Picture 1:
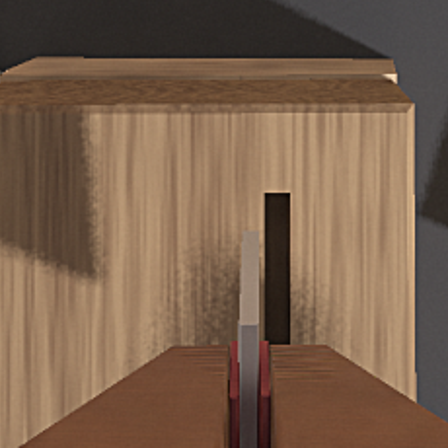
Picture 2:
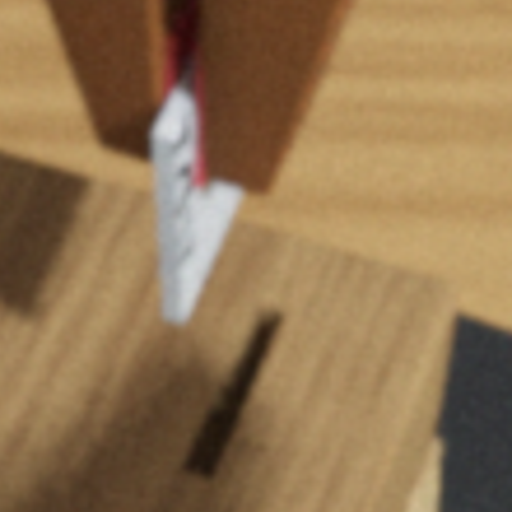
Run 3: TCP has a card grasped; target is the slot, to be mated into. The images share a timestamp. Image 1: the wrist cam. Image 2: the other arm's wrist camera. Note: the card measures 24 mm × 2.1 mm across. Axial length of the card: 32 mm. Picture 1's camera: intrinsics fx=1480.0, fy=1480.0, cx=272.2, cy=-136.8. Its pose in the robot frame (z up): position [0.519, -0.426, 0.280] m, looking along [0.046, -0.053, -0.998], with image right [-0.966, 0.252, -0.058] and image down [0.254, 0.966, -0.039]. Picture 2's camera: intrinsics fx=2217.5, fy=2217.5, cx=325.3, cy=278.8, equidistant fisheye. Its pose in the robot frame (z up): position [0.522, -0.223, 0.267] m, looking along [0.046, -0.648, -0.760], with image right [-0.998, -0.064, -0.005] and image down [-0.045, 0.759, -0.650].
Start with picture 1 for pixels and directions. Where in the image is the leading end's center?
[250, 322]

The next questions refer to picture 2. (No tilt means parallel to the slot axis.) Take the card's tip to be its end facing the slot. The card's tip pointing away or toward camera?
away

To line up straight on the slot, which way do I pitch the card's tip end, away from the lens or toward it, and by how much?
Toward the lens, 5°

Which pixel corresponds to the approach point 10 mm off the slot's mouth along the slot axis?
[238, 336]

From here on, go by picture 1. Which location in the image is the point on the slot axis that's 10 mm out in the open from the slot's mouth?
[278, 300]

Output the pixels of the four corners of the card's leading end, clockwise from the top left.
[242, 230], [258, 230], [259, 414], [242, 414]

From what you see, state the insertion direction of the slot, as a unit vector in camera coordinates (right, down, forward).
[-0.02, 0.04, 1.00]

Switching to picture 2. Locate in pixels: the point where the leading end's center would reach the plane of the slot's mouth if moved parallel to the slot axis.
[207, 373]

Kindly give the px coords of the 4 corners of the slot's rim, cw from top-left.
[256, 303], [286, 312], [212, 480], [180, 469]

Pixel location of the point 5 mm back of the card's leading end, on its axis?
[212, 206]

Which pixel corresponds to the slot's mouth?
[235, 389]

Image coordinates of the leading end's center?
[212, 234]

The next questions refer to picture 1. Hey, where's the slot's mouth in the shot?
[276, 282]

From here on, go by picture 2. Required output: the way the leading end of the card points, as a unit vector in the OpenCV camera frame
[-0.03, 0.56, 0.83]

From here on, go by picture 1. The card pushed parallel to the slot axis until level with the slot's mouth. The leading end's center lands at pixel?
[250, 275]

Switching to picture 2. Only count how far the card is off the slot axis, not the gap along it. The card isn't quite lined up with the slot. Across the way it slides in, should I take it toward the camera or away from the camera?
toward

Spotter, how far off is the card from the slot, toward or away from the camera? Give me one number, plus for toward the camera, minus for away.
-2 mm

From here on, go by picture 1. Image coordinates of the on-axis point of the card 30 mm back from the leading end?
[249, 426]
